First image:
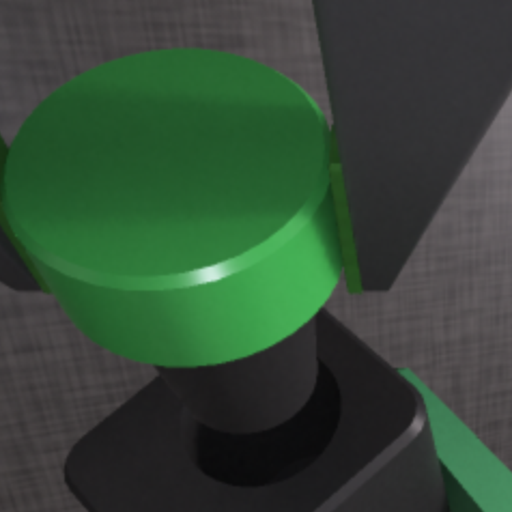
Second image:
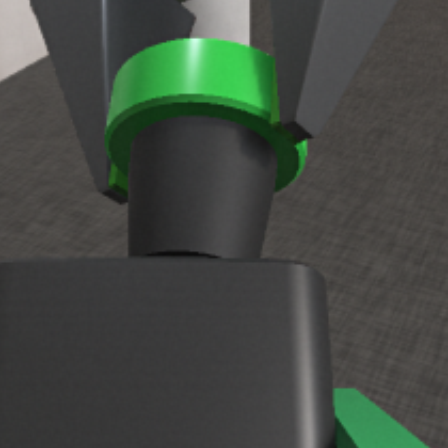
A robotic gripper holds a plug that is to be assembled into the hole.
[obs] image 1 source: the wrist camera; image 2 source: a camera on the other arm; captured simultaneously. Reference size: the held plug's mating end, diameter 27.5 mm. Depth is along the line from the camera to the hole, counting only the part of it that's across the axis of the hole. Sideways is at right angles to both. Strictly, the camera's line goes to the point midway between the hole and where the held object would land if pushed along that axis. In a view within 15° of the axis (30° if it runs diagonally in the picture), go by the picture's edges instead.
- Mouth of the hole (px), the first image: (260, 412)
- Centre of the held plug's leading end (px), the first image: (247, 374)
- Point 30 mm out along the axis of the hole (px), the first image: (186, 290)
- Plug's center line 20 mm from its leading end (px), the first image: (214, 283)
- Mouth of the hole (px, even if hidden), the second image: (180, 314)
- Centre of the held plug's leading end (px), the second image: (190, 278)
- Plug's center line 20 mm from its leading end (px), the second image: (201, 182)
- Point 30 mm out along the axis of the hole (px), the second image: (180, 168)
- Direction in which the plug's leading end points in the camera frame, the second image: [-0.12, 0.96, -0.25]
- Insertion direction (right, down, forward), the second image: [-0.01, 0.96, -0.30]
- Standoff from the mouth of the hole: 0.008 m
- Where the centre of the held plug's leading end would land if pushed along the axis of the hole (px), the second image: (191, 317)
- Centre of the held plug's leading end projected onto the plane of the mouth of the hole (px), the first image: (262, 400)
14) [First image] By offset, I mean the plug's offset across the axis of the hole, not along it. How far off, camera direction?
2 mm too far from the camera.
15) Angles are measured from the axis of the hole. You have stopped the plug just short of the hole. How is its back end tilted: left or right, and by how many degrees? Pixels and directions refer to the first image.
Right, 7°
